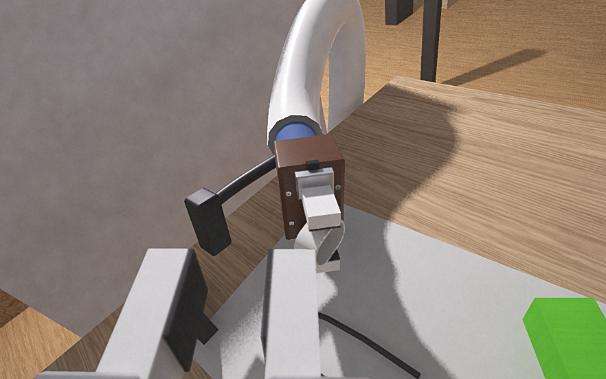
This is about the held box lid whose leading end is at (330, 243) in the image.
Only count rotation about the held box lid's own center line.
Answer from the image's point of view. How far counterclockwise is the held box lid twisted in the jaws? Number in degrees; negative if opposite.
18
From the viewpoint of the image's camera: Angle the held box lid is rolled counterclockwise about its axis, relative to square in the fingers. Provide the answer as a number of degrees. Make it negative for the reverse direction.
18
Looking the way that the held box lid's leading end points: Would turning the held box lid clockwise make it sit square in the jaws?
No
